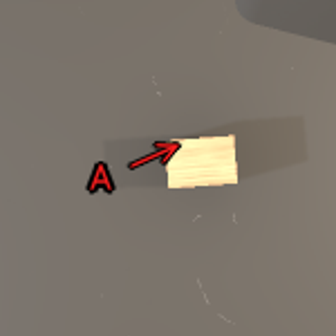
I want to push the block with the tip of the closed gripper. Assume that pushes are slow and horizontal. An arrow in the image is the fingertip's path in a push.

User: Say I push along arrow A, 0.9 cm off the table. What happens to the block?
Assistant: It slides, and turns clockwise by about 45° (seen from above).
